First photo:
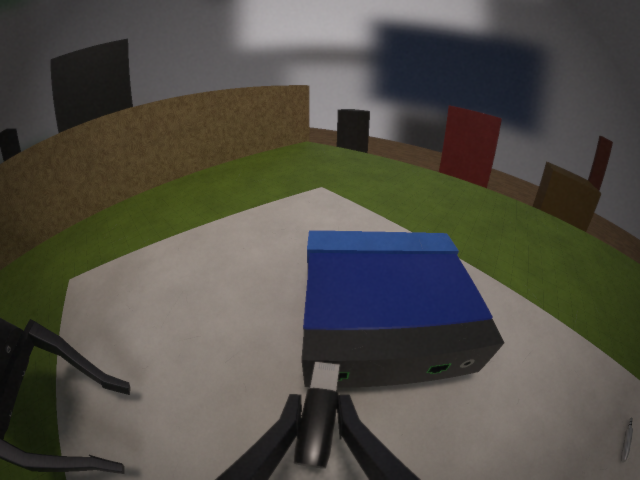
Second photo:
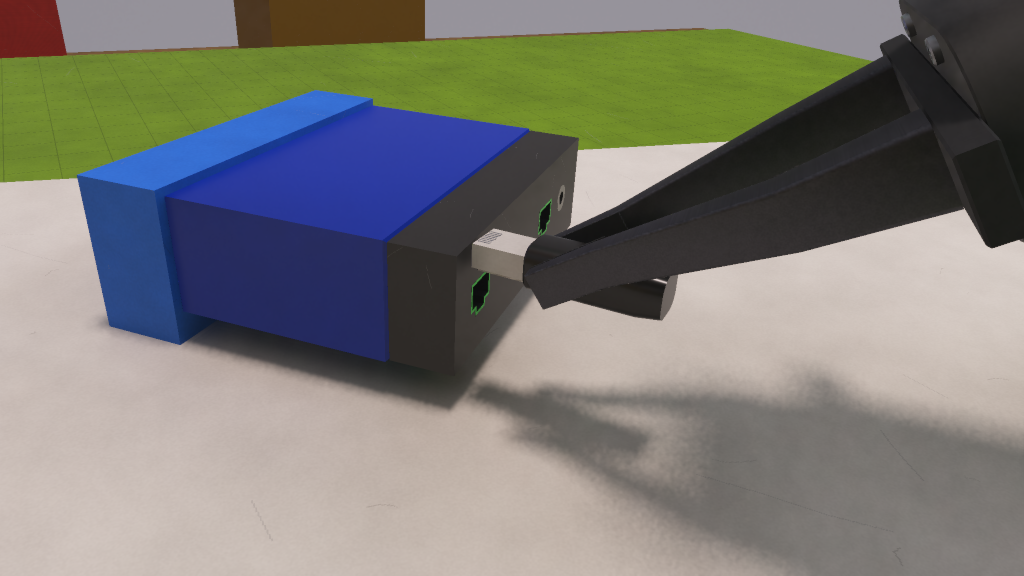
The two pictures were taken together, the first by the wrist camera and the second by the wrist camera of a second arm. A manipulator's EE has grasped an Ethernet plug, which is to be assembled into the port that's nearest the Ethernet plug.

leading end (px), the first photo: (327, 366)
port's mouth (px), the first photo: (336, 375)
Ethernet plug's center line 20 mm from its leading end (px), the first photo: (321, 403)
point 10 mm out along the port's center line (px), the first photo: (336, 392)
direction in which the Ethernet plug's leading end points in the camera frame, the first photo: [0.15, -0.54, 0.83]
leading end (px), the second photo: (482, 247)
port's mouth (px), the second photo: (480, 289)
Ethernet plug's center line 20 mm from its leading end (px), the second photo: (552, 265)
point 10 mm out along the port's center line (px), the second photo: (515, 297)
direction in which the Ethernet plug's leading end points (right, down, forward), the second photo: [-0.89, -0.24, 0.38]
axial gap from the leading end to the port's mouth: 1.8 mm
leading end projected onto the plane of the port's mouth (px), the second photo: (475, 246)
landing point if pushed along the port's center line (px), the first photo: (327, 362)
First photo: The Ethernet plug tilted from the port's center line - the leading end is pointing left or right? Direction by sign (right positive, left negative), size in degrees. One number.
7
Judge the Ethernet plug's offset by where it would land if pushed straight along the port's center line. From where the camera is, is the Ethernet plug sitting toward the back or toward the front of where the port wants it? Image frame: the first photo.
front
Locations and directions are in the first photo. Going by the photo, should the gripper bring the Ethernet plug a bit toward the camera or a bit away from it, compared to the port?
A bit away from the camera, 15.4 mm.
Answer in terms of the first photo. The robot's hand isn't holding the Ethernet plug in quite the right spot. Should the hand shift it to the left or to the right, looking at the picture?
It should shift it to the right.
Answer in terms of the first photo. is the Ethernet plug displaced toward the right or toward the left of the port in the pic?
toward the left
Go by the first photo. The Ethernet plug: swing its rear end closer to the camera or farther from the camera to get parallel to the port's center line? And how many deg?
1° farther
